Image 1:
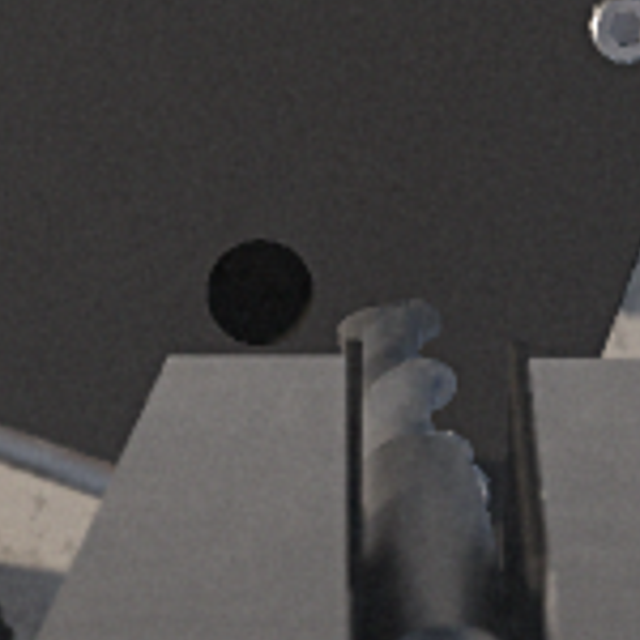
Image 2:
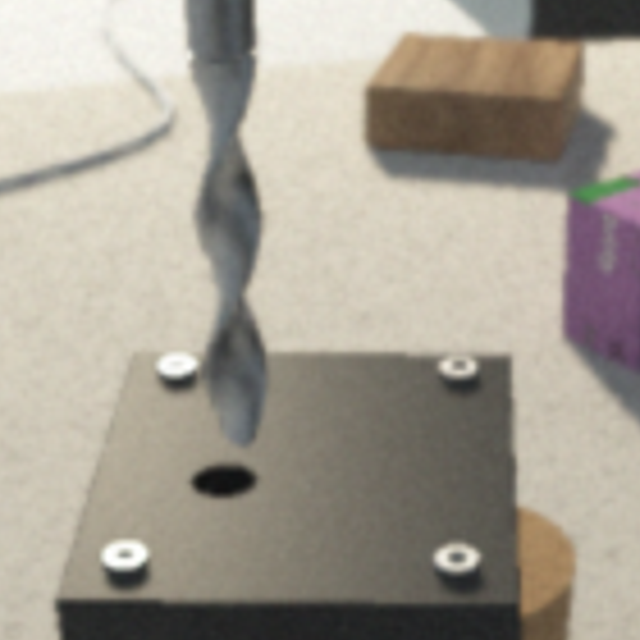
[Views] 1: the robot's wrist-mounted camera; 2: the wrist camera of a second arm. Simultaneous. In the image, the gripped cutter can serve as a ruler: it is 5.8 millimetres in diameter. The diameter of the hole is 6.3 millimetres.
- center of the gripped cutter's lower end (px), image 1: [390, 327]
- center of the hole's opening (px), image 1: [260, 293]
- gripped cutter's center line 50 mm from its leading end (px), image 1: [431, 595]
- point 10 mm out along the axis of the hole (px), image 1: [256, 329]
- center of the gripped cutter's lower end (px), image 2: [237, 431]
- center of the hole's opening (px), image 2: [224, 480]
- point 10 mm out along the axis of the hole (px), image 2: [218, 386]
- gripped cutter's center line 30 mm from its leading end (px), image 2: [223, 112]
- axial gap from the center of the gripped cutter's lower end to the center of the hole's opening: 9.3 mm
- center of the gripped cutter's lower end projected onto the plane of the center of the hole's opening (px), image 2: [242, 520]
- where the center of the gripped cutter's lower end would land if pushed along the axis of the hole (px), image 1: [387, 294]
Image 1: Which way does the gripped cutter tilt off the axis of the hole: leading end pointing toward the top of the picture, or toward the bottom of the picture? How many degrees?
0.0 degrees
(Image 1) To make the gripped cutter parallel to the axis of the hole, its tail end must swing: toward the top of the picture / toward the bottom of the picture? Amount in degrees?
0.0 degrees
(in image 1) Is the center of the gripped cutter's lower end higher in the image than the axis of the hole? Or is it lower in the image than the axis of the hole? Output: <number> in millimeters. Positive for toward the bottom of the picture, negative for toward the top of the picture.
0.1
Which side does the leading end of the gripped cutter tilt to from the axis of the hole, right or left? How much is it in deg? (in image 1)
left, 0.7 degrees
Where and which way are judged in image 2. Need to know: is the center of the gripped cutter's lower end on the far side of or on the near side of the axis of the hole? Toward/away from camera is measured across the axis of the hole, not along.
near side
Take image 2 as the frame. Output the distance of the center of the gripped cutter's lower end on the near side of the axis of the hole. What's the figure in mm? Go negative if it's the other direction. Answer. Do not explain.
7.3
